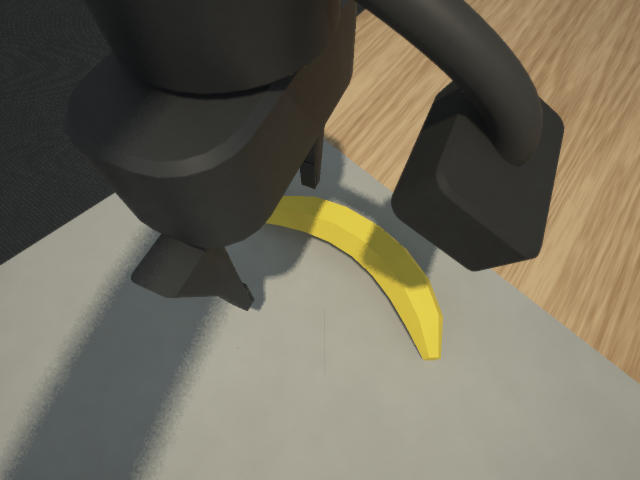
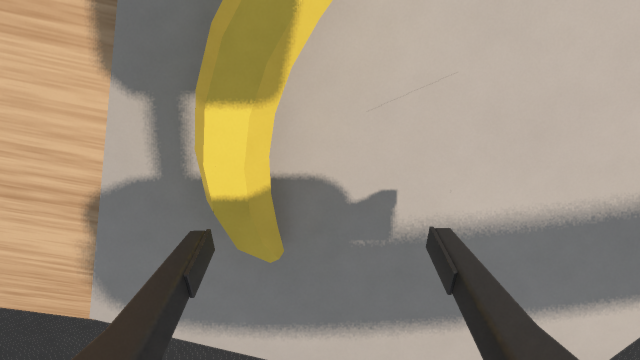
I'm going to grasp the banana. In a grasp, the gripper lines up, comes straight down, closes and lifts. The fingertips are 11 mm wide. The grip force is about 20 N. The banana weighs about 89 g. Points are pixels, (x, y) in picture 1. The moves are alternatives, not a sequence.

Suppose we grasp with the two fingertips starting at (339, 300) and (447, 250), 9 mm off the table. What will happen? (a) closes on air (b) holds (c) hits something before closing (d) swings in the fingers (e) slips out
b

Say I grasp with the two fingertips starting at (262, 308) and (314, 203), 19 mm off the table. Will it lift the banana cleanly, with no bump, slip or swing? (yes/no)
no

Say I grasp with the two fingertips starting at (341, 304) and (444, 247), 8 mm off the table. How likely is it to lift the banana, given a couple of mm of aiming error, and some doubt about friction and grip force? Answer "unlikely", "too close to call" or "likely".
likely

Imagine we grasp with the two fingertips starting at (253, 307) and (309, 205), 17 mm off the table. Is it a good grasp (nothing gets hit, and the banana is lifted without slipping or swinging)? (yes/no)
no

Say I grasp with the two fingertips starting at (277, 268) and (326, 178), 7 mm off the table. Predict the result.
It's held firmly, and lifts cleanly.
